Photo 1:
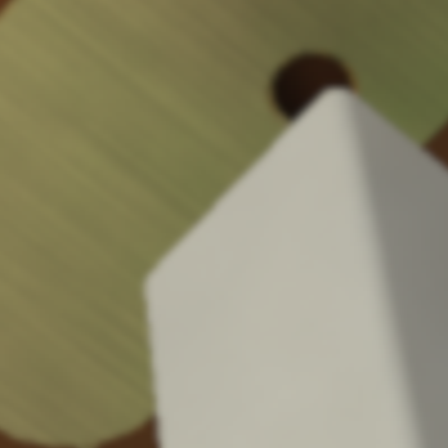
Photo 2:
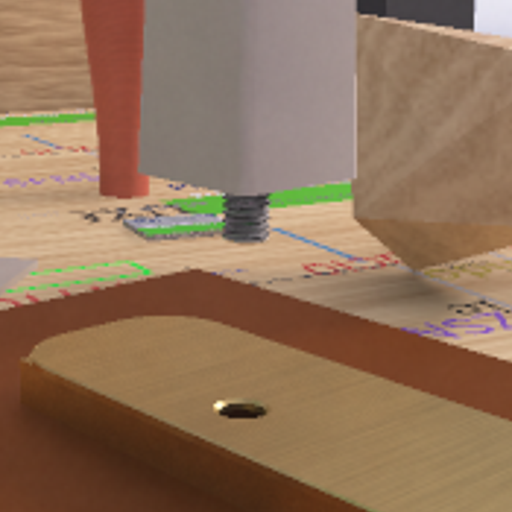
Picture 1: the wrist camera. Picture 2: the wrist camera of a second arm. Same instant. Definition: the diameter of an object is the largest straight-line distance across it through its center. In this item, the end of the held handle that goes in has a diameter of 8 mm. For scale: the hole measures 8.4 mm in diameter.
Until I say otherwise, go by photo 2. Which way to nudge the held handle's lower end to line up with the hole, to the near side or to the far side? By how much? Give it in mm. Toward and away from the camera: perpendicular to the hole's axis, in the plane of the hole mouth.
0 mm
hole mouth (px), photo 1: (313, 93)
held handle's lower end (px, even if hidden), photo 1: (335, 219)
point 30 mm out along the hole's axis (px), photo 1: (337, 222)
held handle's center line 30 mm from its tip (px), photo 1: (367, 387)
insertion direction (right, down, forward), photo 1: [0.00, -0.39, 0.92]
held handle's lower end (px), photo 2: (245, 238)
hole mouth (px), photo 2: (242, 408)
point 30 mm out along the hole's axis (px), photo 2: (245, 234)
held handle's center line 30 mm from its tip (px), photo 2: (249, 54)
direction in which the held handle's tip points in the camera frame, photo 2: [-0.02, 0.98, 0.21]
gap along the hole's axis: 29 mm
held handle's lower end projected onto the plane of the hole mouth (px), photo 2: (242, 408)
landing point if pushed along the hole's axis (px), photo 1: (312, 93)
